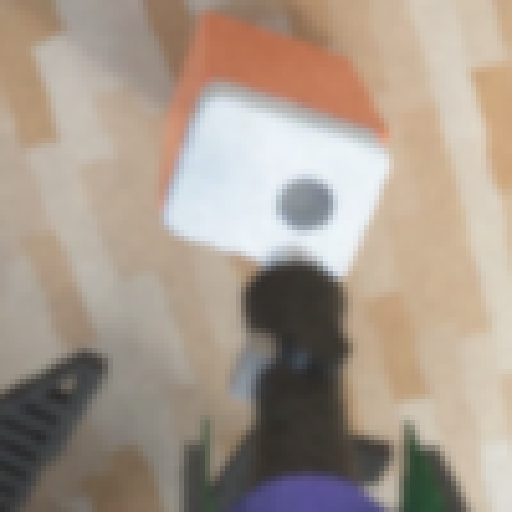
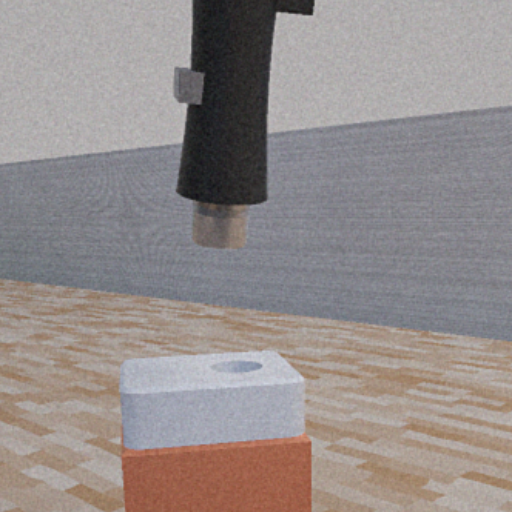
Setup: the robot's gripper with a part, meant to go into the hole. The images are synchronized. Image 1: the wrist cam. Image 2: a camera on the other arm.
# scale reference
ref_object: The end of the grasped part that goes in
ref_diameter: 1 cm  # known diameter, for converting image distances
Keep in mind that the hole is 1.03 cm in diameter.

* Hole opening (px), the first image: [305, 204]
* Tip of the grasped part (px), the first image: [291, 268]
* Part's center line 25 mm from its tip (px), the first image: [298, 375]
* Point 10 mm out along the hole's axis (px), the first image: [310, 224]
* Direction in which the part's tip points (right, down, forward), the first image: [0.03, -0.75, 0.66]
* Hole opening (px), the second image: [236, 366]
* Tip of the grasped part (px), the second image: [219, 241]
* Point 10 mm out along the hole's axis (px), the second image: [235, 316]
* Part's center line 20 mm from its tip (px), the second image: [226, 125]
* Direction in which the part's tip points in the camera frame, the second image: [-0.09, 0.88, 0.47]
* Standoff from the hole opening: 24 mm
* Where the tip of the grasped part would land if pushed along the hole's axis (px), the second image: [223, 371]
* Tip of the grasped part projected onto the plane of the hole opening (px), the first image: [282, 216]

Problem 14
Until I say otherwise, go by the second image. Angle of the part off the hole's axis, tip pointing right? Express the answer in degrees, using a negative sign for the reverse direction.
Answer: -6

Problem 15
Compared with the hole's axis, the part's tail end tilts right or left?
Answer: Right

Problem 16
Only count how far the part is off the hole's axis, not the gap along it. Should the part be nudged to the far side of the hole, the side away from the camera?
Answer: Yes

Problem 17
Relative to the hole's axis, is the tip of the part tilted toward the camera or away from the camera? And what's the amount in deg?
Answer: 14 degrees away

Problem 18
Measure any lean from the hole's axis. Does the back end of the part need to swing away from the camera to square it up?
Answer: Yes

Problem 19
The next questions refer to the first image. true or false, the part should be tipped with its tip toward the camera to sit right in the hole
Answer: false

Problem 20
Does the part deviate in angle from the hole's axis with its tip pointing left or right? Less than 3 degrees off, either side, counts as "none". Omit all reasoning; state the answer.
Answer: Right

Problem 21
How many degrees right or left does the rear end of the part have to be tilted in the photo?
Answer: 4° right.
